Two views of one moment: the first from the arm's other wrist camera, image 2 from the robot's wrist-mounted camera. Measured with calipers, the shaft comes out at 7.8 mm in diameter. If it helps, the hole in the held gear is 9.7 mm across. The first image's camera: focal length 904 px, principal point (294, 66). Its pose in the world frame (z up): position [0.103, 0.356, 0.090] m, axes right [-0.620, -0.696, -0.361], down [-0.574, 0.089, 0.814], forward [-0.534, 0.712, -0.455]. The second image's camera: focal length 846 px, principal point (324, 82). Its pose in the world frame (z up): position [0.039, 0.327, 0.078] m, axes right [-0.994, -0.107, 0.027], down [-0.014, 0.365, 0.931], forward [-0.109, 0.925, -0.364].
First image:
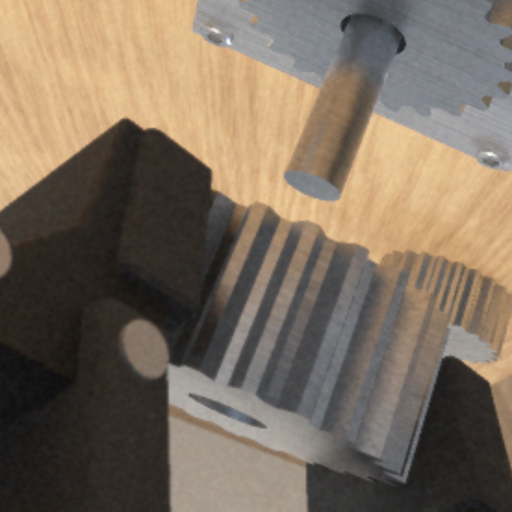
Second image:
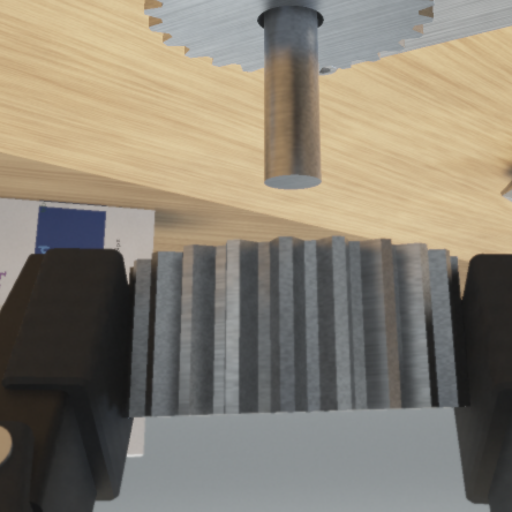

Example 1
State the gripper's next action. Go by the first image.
It's lined up and straight, so slide it straight on.
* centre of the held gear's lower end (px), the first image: (283, 269)
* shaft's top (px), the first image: (312, 186)
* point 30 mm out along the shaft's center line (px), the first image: (218, 418)
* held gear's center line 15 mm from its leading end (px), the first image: (235, 390)
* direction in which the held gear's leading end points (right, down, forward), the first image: [0.36, -0.82, 0.45]
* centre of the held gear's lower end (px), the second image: (295, 267)
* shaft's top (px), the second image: (292, 182)
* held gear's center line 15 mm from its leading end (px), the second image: (297, 391)
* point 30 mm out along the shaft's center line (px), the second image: (296, 421)
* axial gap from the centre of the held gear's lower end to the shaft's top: 11.5 mm
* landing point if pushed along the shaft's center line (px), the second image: (294, 181)
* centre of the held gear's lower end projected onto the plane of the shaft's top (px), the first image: (316, 186)

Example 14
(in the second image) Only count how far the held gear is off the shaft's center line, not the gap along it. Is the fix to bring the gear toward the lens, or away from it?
Away from the lens, 0.7 mm.

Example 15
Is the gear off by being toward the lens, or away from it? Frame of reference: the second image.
Toward the lens, 0.7 mm.
